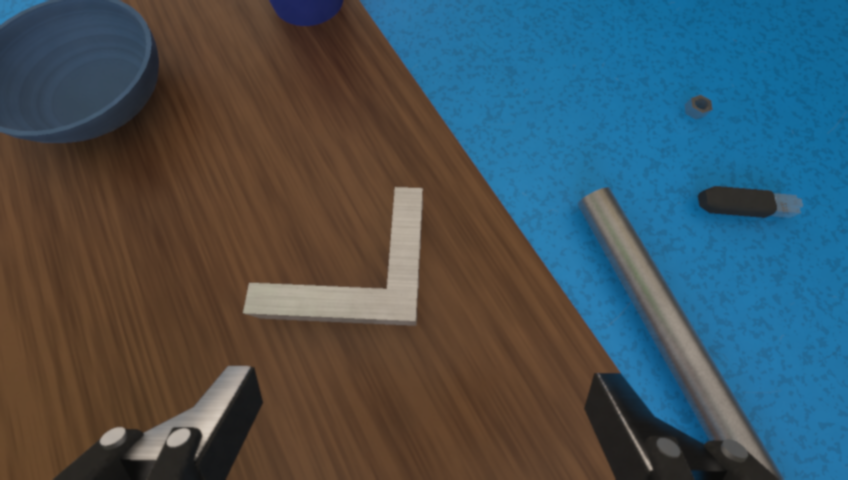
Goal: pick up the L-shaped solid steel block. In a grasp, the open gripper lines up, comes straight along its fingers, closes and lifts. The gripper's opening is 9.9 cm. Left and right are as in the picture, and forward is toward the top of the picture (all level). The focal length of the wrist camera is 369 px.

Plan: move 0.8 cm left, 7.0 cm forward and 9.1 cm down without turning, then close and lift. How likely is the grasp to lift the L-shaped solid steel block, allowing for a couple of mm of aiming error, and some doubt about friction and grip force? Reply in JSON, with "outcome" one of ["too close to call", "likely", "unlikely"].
{"outcome": "unlikely"}

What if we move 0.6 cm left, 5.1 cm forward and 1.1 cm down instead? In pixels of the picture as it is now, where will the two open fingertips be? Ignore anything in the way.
(275, 238) and (539, 242)

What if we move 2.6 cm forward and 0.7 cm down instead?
(278, 302) and (567, 307)
